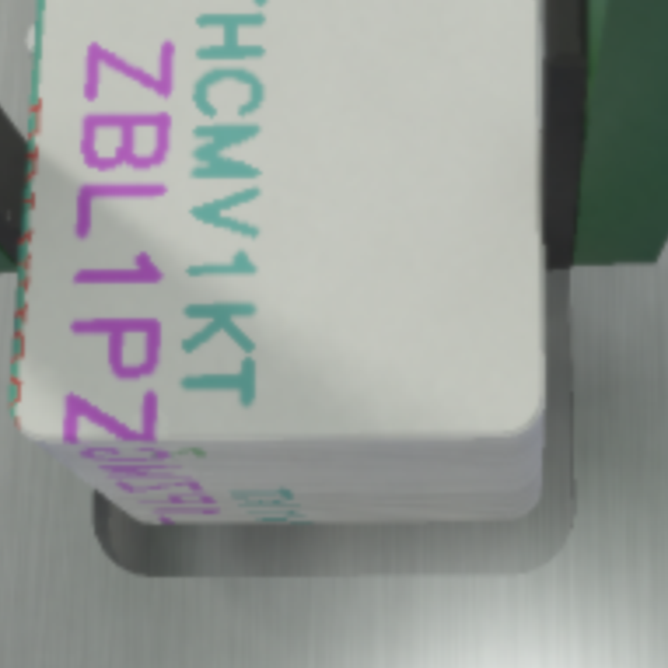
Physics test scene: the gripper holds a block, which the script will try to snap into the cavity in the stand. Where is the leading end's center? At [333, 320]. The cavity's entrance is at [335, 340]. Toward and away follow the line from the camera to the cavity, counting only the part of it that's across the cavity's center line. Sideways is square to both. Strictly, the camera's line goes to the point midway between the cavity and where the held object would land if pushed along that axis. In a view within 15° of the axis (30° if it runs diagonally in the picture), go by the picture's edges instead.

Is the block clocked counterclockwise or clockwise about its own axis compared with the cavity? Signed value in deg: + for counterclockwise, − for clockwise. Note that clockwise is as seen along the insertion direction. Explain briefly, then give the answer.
Across its leading end, its midline runs from [130, 322] to [538, 317]
Matched to the cavity, that would run from [130, 322] to [538, 317]
So it's rolled about 0°
Answer: 0

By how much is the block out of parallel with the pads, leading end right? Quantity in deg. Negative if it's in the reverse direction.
0

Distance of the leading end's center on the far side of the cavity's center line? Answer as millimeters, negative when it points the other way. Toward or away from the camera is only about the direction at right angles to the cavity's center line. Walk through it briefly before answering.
Leading end at [333, 320], cavity at [335, 340]
Gap along the axis ≈ 1.2 mm
Pushed straight in, it lands at [334, 324]
Its miss has a component of 15.2 px farther from the camera
Scale that way ≈ 11.78 px/mm
Offset = 15.2 / 11.78 = 1.3 mm
Answer: 1.3
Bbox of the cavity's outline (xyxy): [88, 117, 576, 577]
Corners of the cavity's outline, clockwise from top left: [114, 125], [567, 117], [576, 575], [88, 577]
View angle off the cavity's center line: 17°
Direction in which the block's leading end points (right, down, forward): [0.05, 0.27, 0.96]
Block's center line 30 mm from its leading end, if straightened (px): [281, 186]
